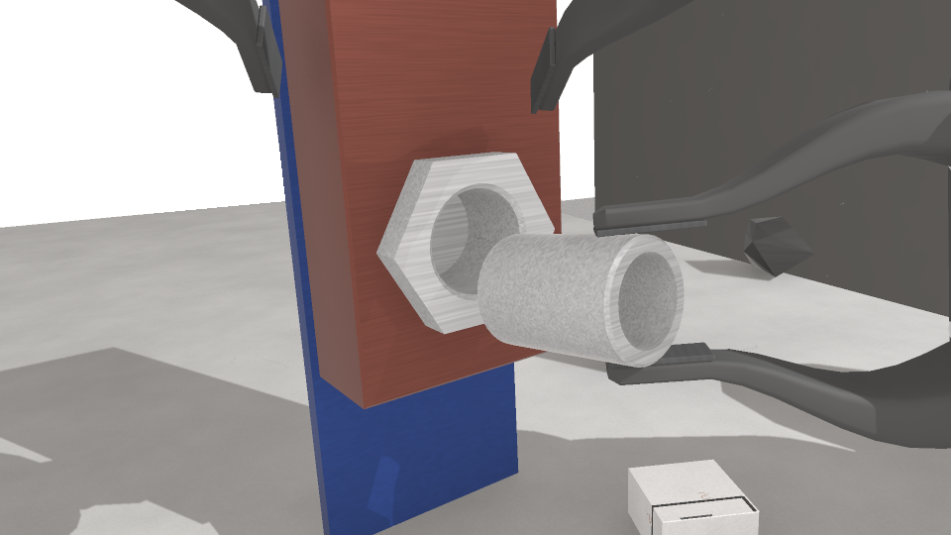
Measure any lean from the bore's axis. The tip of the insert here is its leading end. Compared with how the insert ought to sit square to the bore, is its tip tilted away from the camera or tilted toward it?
Toward it
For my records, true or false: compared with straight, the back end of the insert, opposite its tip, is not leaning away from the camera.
False
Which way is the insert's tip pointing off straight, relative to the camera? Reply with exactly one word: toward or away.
toward
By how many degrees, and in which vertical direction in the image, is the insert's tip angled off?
8° down
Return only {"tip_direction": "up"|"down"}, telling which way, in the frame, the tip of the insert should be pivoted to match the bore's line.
{"tip_direction": "up"}
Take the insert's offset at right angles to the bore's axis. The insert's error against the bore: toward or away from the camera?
Away
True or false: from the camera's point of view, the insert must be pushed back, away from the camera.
False
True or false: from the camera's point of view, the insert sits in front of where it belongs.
False
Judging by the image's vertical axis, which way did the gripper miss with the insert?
Down
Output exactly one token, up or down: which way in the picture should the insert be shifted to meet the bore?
up
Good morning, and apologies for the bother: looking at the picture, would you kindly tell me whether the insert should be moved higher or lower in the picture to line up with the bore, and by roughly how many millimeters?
Higher, by 7.5 mm
